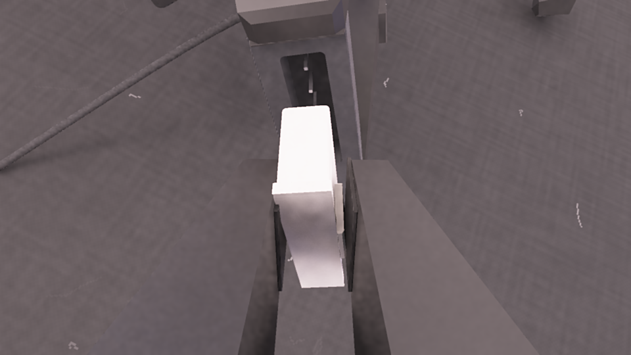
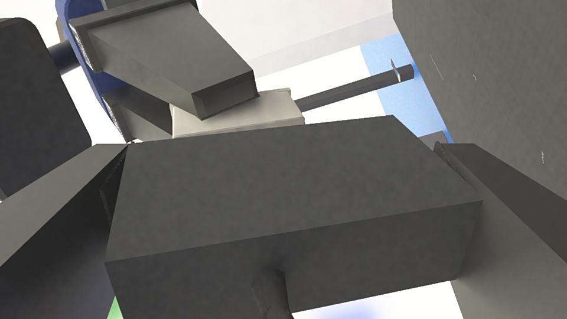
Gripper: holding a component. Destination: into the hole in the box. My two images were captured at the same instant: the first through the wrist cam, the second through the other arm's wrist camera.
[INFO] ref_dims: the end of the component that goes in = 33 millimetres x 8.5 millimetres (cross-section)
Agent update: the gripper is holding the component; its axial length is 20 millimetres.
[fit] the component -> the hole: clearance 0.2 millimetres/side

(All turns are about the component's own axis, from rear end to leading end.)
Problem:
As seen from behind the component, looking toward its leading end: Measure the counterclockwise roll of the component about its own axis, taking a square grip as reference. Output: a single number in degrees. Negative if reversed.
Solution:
6.3

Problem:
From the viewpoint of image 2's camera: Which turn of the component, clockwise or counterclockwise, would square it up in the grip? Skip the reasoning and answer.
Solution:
Counterclockwise

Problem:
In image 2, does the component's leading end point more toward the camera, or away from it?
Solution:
Toward
